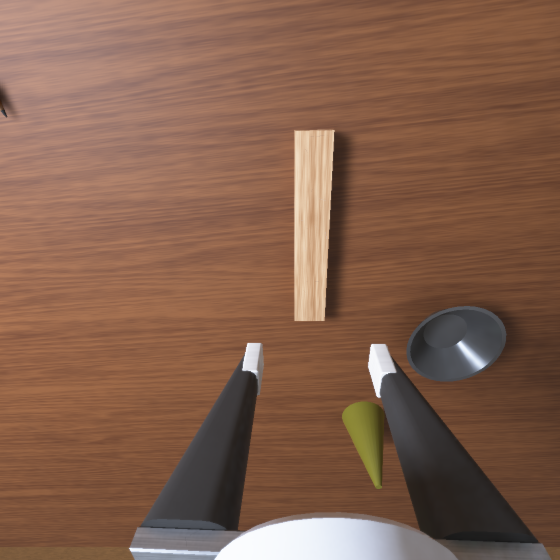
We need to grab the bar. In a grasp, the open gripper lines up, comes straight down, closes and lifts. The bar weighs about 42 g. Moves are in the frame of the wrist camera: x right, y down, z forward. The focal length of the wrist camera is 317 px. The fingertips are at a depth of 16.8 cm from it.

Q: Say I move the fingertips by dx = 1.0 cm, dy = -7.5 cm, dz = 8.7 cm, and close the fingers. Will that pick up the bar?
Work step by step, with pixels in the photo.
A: Open fingertips: [280, 236] and [350, 235]
Their height above the table: 1.9 cm
Way in: clear.
Between the pads: nothing. They close 0.3 cm short of it.
Answer: No.
